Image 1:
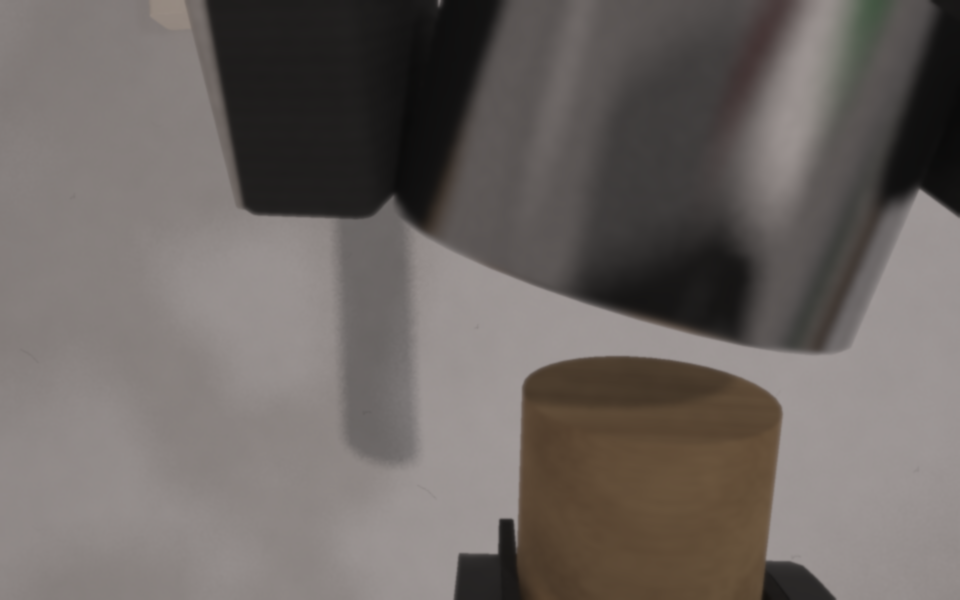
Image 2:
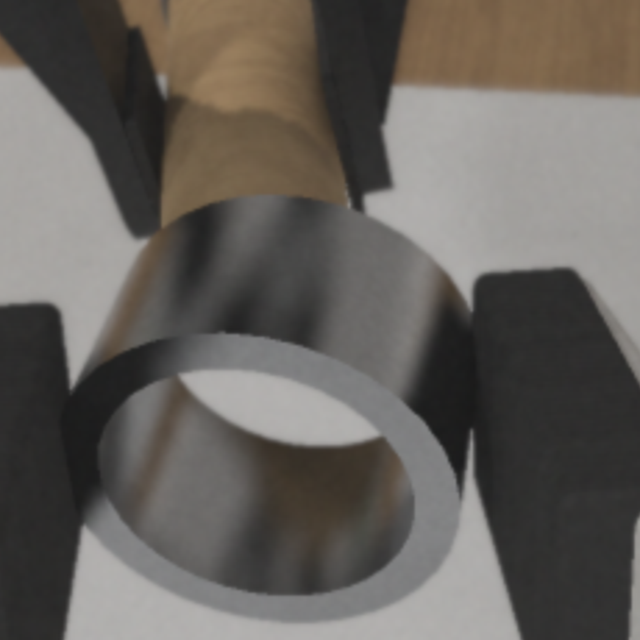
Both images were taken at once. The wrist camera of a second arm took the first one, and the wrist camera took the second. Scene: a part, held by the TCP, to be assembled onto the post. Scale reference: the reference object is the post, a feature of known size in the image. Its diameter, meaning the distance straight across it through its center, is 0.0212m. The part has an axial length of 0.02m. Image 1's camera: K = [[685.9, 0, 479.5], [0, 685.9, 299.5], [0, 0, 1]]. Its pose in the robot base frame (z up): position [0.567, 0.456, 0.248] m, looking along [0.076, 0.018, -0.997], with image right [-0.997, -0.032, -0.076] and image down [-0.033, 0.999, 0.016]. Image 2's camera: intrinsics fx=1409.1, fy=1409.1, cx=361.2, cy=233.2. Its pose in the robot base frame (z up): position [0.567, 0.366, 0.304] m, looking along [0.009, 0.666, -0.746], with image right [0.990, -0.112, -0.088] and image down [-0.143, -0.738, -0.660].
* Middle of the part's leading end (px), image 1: [611, 263]
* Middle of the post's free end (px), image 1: [647, 392]
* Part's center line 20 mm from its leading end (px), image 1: [693, 12]
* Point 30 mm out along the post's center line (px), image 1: [674, 16]
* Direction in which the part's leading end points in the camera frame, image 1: [-0.26, 0.93, 0.24]
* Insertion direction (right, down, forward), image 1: [-0.02, 0.98, 0.21]
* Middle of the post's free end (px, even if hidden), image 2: [259, 277]
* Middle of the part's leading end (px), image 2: [298, 342]
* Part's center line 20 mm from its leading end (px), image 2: [255, 488]
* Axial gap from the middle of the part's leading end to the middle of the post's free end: 11 mm
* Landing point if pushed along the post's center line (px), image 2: [292, 276]
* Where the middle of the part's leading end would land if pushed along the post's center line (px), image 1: [604, 388]
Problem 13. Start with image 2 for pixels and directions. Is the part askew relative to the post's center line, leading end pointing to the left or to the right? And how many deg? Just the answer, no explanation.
Right, 15 degrees
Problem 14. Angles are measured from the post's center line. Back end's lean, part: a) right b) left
b
